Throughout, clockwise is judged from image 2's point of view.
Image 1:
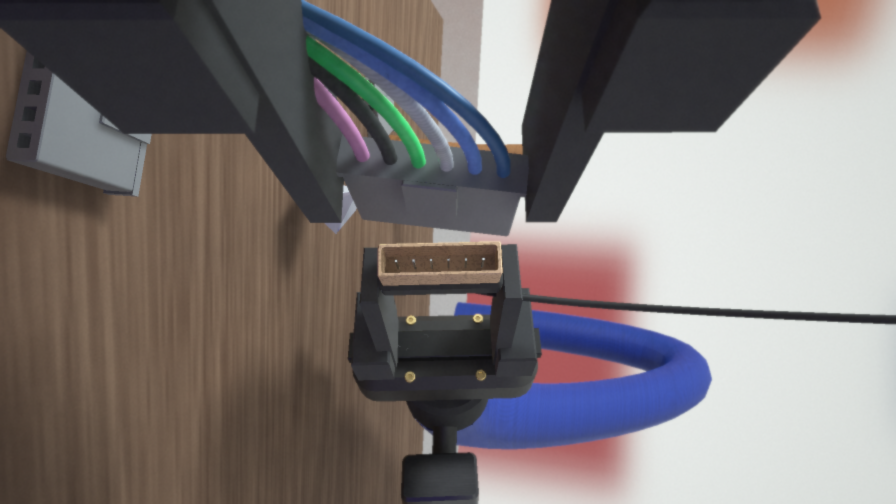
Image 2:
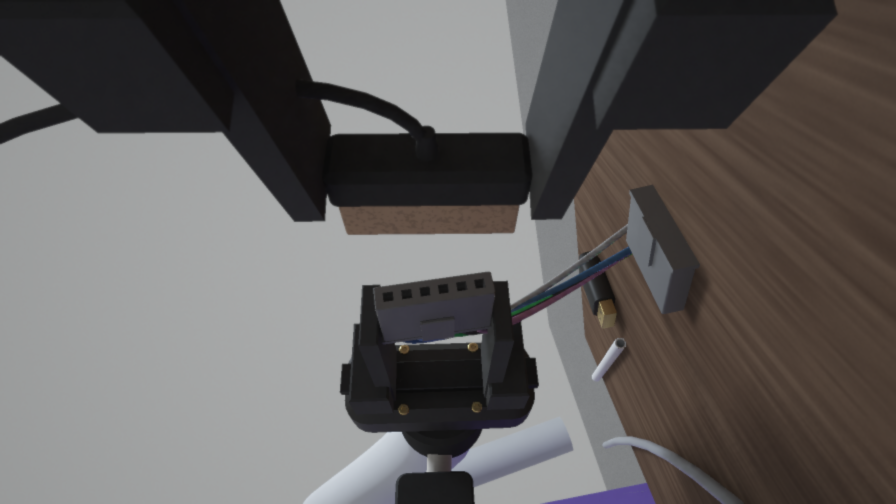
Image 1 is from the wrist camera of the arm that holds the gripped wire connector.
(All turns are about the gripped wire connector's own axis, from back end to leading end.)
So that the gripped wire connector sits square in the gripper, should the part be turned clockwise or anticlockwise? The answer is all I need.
Clockwise
